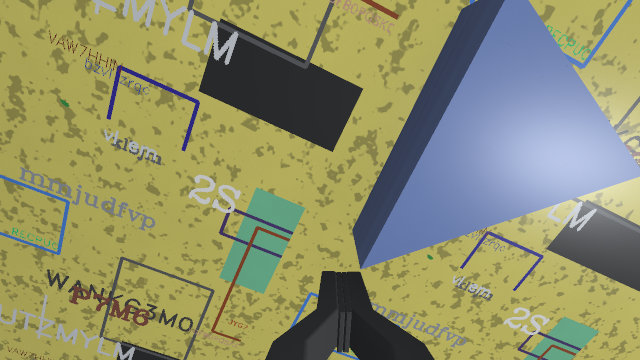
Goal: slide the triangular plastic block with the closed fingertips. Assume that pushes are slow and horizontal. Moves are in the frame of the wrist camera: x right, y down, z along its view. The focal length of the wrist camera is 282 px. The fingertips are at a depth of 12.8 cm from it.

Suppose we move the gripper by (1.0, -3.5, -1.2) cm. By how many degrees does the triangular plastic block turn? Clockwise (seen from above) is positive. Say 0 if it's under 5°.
13
